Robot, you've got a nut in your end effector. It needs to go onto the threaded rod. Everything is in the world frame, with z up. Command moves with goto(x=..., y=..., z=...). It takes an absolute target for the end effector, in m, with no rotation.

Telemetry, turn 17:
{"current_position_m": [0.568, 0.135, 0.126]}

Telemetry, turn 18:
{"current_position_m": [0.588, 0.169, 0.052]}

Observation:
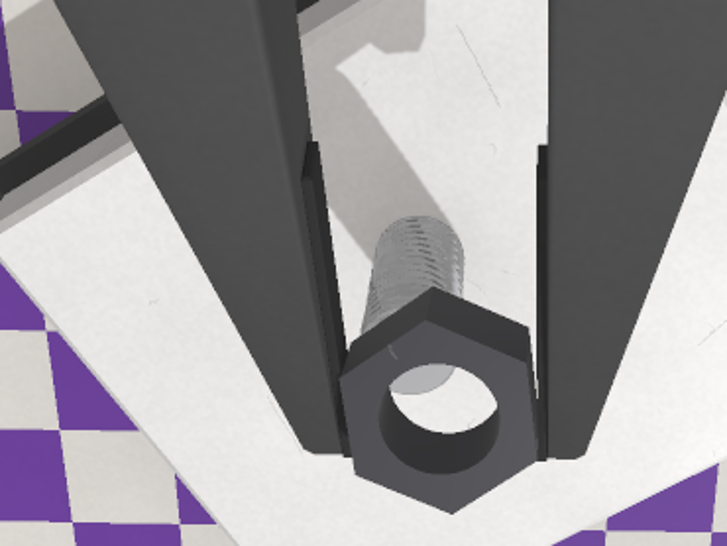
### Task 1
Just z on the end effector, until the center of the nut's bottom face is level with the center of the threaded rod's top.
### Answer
goto(x=0.588, y=0.169, z=0.042)
